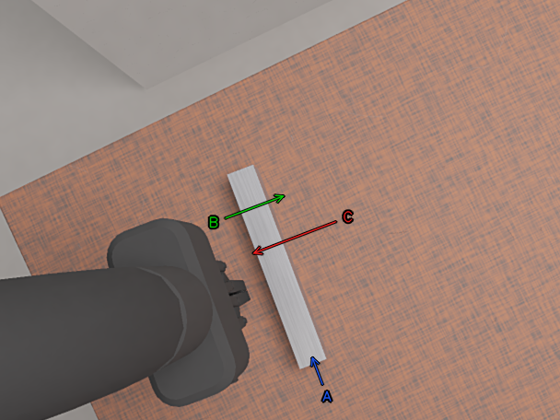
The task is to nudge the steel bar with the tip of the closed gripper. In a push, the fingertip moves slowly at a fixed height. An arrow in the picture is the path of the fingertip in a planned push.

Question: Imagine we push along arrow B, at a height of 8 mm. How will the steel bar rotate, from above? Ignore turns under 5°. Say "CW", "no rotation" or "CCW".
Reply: CW
